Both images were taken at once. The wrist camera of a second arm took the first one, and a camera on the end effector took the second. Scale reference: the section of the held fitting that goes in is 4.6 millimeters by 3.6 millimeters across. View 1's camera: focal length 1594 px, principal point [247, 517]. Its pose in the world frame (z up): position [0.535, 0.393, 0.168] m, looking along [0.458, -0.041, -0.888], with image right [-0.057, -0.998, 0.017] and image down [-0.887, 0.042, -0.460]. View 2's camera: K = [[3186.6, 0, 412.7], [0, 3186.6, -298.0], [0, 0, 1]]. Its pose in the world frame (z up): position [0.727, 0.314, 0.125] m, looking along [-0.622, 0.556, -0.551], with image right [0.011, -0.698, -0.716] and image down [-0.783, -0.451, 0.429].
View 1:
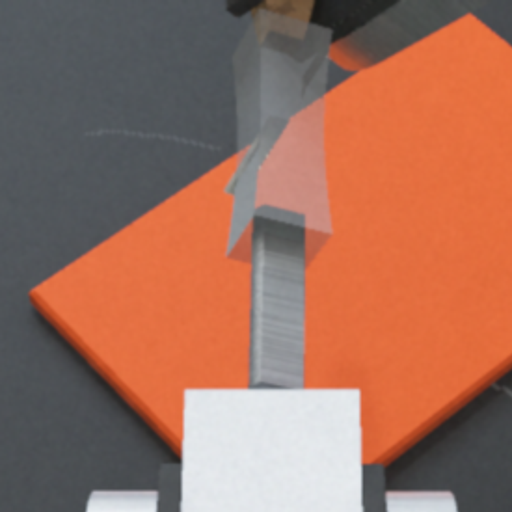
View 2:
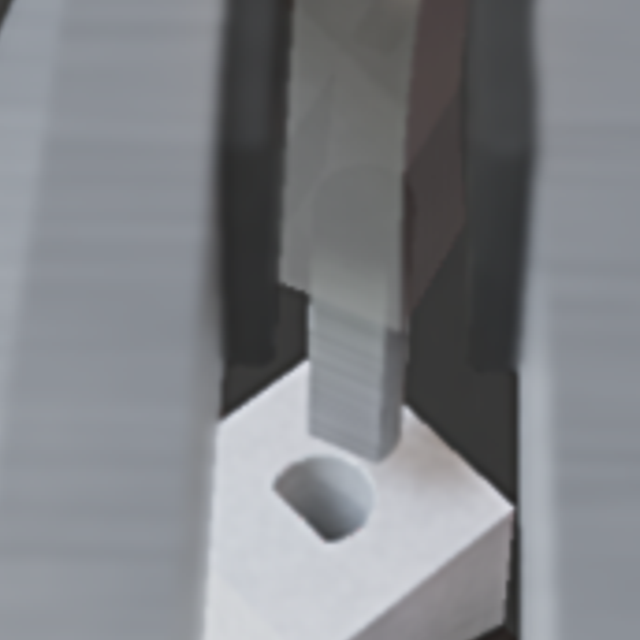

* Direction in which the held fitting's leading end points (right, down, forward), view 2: [-0.04, 0.73, 0.68]
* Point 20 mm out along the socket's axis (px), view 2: [329, 243]
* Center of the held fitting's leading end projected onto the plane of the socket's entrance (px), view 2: [352, 483]

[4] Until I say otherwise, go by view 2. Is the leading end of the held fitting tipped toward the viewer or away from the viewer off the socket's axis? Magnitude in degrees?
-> 1 deg away
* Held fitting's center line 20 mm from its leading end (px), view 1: [279, 193]

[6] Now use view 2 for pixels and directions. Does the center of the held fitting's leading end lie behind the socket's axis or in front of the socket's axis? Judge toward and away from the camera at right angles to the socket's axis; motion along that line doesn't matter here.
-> Behind

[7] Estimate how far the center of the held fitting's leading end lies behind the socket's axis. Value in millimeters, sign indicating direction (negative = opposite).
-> 0.9
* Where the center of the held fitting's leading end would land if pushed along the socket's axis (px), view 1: [276, 441]
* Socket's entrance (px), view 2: [323, 497]

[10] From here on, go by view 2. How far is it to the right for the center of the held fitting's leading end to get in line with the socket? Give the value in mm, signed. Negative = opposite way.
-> -1.4
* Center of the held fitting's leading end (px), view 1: [276, 393]

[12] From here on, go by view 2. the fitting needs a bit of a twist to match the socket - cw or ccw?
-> cw

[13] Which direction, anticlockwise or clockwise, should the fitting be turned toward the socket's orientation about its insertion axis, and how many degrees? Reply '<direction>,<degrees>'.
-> clockwise,22
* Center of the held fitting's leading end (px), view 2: [354, 430]
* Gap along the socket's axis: 4.5 mm
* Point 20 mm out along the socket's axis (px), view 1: [272, 224]
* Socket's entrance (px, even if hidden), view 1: [271, 431]
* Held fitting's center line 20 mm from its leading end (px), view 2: [365, 169]
